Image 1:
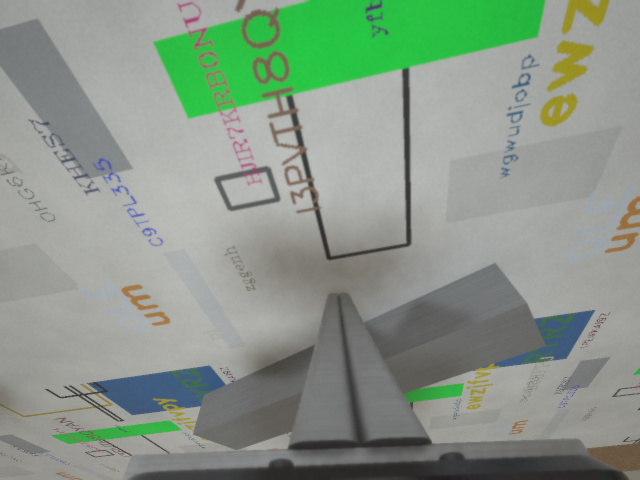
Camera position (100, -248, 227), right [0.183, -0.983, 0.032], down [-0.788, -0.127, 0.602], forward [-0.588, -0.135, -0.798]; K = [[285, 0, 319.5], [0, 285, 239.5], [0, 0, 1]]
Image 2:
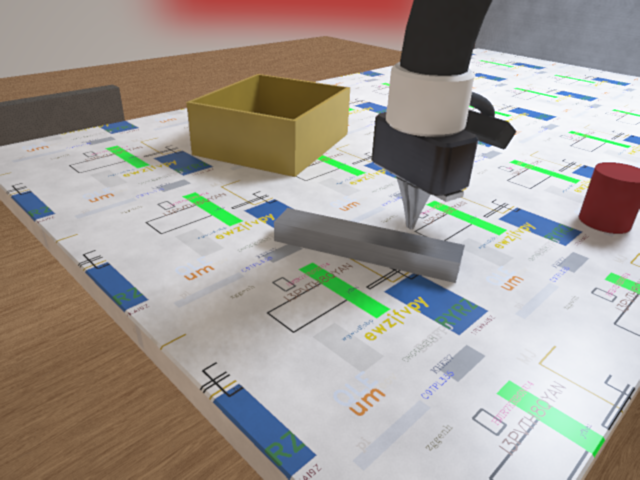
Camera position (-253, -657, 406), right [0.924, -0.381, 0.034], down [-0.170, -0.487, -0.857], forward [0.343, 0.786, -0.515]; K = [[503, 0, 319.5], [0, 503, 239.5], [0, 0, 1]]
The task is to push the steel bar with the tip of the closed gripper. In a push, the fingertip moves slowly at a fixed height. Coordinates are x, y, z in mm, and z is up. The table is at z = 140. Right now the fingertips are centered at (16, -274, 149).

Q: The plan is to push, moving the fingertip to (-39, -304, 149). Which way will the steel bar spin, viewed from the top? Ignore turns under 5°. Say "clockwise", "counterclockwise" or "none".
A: clockwise

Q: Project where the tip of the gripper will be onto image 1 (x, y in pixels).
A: (370, 370)

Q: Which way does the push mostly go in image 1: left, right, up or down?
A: down

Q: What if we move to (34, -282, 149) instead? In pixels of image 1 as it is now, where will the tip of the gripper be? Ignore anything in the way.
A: (369, 264)

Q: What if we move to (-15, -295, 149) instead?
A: (365, 343)

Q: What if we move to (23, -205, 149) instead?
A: (155, 264)

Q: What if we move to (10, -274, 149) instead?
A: (333, 305)
